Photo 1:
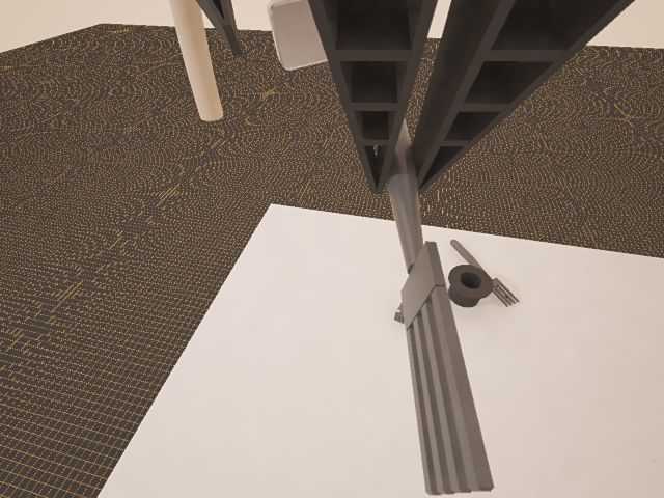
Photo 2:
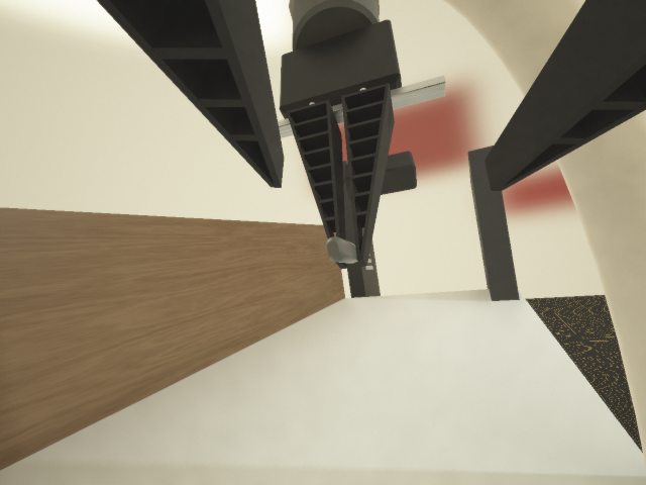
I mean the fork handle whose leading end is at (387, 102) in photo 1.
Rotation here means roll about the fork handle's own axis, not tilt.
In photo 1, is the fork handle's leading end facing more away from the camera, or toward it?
away
